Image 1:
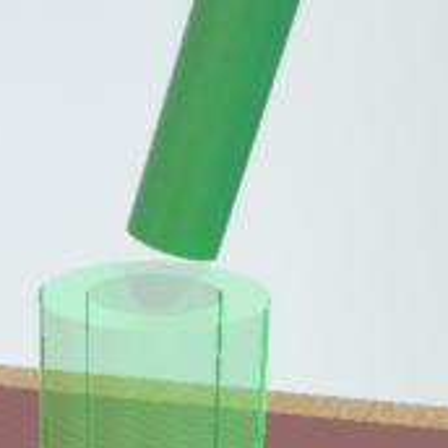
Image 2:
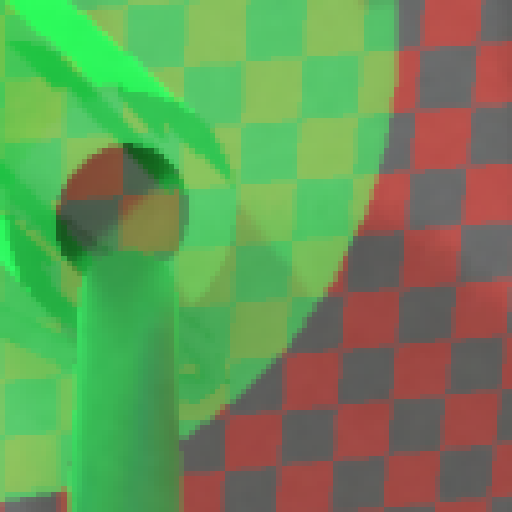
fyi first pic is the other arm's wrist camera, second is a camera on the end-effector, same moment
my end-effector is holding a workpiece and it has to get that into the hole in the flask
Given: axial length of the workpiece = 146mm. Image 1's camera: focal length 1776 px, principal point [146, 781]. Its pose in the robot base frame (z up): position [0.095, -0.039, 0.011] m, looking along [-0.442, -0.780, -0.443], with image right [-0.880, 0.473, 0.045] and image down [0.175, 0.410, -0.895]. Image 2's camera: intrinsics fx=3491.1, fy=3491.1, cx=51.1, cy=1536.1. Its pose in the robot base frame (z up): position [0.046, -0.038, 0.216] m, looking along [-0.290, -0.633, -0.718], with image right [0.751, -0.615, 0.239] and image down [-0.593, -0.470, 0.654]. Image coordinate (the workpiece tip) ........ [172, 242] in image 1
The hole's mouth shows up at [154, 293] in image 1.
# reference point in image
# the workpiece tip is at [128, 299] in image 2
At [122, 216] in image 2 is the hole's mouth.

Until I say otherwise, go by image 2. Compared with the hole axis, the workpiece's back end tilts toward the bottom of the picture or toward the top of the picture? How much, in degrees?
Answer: down, 3°
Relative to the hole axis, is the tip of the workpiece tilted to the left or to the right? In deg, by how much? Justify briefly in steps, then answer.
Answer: Tip at [128, 299]
30 mm back along its center line: [125, 471]
If it were straight, that would be at [256, 440]
The difference has a component of 125.9 px to the left
At about 15.59 px/mm, that's 125.9 / 15.59 = 8.1 mm
Its back end leans asin(8.1 / 30) = 16° that way, so its tip points to the right
So: right, 16°
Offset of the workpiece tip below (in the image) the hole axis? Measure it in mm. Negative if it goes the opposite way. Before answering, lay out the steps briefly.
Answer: Tip at [128, 299], hole at [122, 216]
Gap along the axis ≈ 2.3 mm
Pushed straight in, it lands at [119, 289]
Its miss has a component of 72.6 px toward the bottom of the picture
Scale that way ≈ 14.92 px/mm
Offset = 72.6 / 14.92 = 4.9 mm
So: 4.9
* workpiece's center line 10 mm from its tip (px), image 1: [215, 100]
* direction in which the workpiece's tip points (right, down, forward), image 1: [-0.29, 0.81, 0.52]
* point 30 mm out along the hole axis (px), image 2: [250, 350]
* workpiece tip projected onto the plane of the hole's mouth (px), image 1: [171, 274]
